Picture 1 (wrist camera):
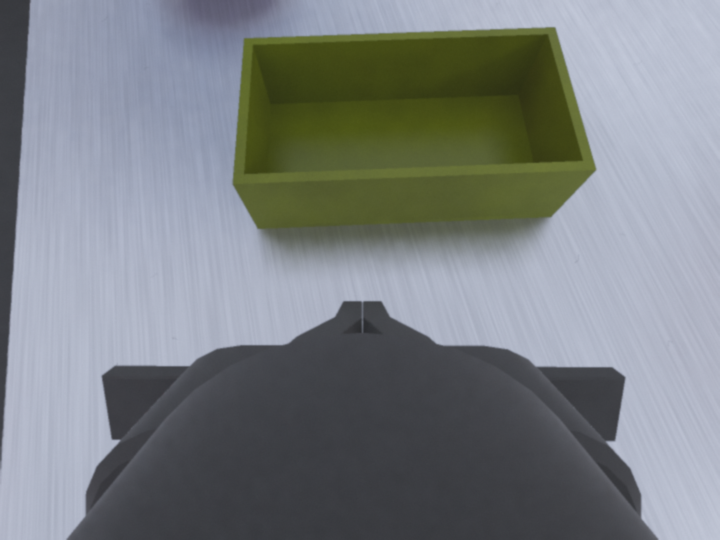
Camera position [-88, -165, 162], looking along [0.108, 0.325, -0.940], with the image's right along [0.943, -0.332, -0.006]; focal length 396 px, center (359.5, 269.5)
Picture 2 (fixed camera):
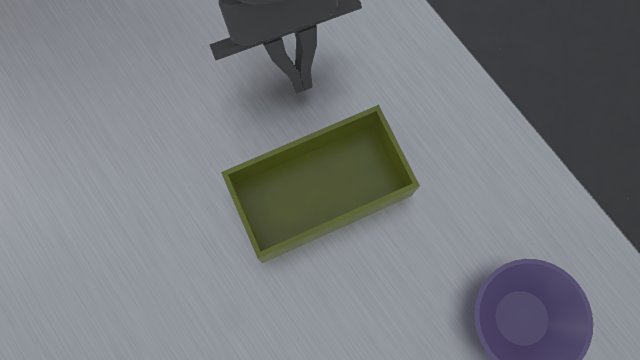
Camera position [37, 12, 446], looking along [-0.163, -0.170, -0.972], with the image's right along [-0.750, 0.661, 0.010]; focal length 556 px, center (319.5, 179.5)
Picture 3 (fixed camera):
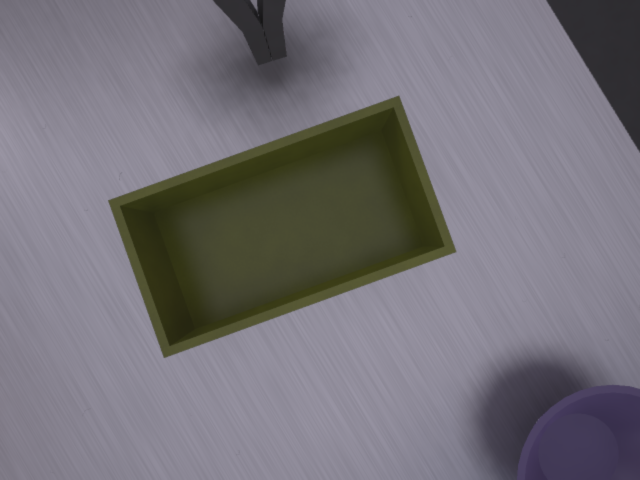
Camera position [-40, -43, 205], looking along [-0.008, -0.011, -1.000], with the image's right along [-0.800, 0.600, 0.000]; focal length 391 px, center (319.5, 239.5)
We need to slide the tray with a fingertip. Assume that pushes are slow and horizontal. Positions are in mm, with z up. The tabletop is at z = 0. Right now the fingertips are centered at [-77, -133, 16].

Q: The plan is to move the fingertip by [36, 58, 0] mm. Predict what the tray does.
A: It slides along with almost no turn.

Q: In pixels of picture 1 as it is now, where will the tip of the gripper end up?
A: [396, 168]

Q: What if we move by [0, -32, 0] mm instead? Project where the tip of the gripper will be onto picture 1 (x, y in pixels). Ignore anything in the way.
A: [393, 406]

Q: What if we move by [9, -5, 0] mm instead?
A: [389, 326]
